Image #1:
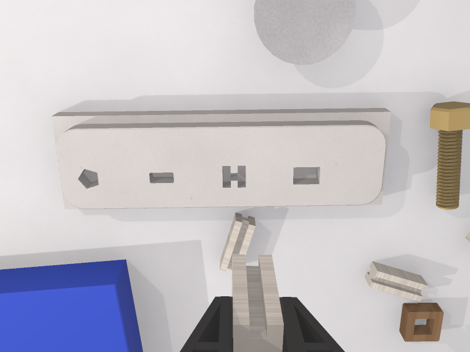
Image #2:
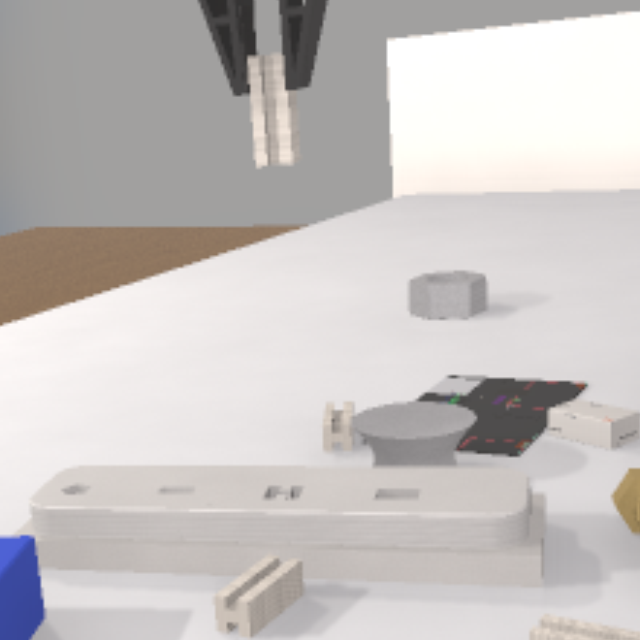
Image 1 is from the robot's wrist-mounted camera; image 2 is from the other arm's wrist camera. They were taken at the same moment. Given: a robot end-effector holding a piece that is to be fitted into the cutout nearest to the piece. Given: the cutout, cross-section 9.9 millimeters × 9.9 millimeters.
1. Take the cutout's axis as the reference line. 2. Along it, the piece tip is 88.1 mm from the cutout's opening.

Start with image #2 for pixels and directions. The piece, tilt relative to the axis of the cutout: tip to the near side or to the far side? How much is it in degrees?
0°

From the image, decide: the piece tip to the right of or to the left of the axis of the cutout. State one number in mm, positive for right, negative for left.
5

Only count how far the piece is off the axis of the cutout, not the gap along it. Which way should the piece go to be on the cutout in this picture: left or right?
left

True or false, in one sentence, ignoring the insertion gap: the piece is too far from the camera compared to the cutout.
True, it is too far from the camera.
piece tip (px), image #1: [251, 271]
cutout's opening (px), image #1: [234, 176]
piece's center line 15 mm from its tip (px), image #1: [254, 308]
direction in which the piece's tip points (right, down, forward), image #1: [-0.01, -0.33, 0.94]
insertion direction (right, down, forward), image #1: [-0.01, -0.33, 0.94]
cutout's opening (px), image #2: [283, 492]
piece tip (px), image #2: [278, 163]
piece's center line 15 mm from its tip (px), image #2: [274, 103]
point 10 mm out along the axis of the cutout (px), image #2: [281, 457]
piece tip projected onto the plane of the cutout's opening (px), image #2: [301, 483]
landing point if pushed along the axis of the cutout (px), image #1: [242, 162]
